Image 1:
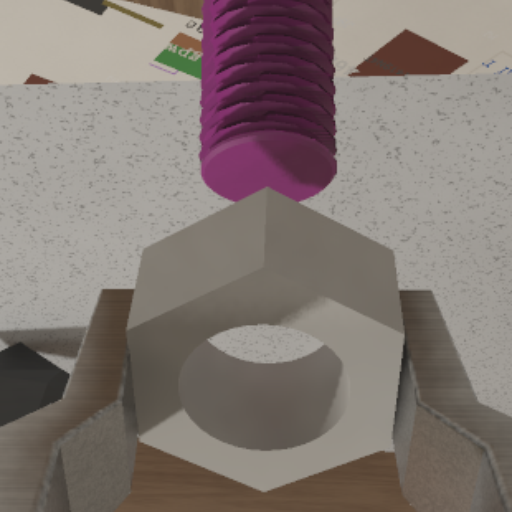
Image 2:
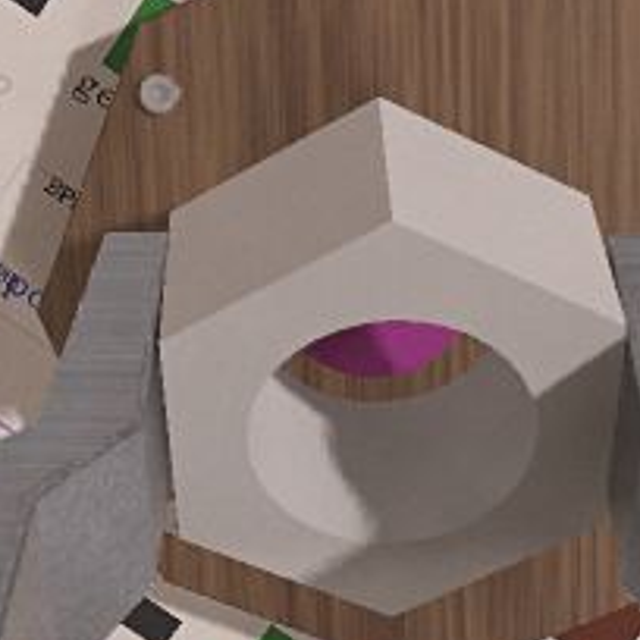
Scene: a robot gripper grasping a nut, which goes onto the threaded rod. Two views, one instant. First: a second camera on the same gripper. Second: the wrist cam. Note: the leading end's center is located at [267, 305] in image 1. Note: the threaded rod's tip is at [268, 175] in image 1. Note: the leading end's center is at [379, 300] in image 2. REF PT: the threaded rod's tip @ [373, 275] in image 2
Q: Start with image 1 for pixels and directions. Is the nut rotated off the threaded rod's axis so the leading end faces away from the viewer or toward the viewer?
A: away

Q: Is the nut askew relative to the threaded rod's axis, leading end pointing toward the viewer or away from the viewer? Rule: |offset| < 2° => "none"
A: away

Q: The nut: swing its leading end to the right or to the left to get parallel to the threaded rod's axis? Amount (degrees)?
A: left, 1°

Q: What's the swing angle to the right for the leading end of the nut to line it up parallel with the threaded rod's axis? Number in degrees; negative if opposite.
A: -1
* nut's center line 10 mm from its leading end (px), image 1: [265, 353]
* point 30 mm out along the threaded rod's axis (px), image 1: [268, 376]
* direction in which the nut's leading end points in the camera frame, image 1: [0.07, -0.66, 0.75]
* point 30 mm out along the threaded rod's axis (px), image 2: [379, 313]
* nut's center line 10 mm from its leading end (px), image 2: [386, 377]
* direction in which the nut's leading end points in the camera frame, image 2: [-0.01, -0.61, 0.79]
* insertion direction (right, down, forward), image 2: [0.03, -0.14, 0.99]
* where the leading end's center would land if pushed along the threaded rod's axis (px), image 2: [375, 276]
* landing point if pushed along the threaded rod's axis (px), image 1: [266, 175]

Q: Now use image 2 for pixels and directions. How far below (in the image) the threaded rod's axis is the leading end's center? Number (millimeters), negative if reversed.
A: 0.1

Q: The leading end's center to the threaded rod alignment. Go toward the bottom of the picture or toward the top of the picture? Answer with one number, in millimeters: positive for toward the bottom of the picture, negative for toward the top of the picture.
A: -0.1
